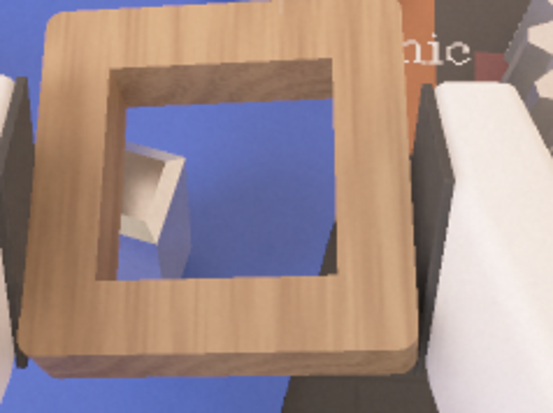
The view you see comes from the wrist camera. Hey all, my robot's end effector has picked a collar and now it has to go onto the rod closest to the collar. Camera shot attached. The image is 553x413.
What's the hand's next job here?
Tilt the collar's back end 7° right and 4° closer to the camera, pivoting on its bottom. Twist it 16° clockwise, as seen from its back end. Move the collar 0.0109 m left and 0.0069 m farther from the camera. Then push it straight on.
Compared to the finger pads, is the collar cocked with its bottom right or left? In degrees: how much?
8° right
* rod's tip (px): [124, 182]
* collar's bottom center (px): [229, 201]
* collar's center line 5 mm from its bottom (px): [222, 182]
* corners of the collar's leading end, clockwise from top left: [68, 54], [400, 37], [418, 374], [41, 379]
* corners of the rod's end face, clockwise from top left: [103, 143], [166, 161], [145, 221], [82, 202]
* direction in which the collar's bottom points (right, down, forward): [0.13, 0.43, 0.89]
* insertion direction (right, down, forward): [-0.01, 0.39, 0.92]
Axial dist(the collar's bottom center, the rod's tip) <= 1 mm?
no
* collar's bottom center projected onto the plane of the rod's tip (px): [228, 231]
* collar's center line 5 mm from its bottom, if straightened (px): [229, 184]
